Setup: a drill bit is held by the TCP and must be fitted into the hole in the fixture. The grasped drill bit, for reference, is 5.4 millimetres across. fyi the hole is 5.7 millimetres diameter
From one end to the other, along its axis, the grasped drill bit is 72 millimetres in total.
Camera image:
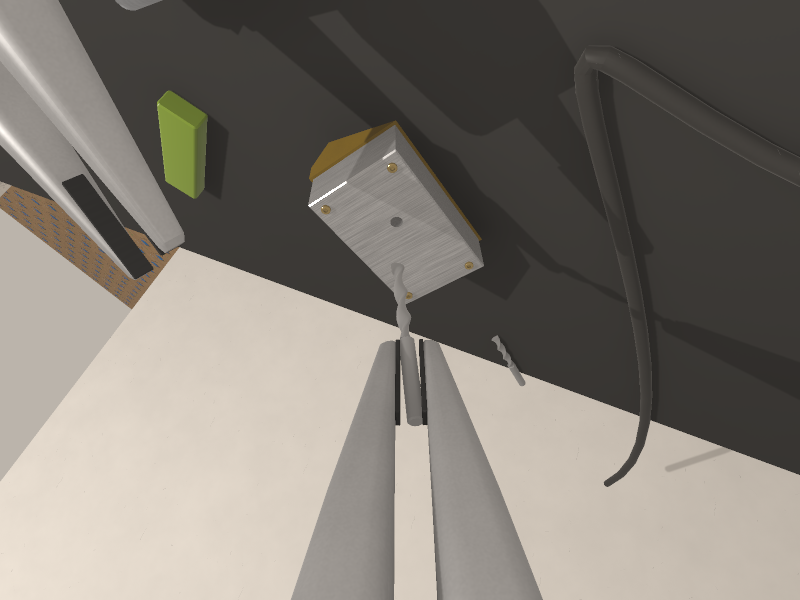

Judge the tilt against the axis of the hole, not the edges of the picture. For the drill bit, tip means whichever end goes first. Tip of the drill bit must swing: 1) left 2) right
2
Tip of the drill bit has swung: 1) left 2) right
1
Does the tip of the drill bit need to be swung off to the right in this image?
Yes.
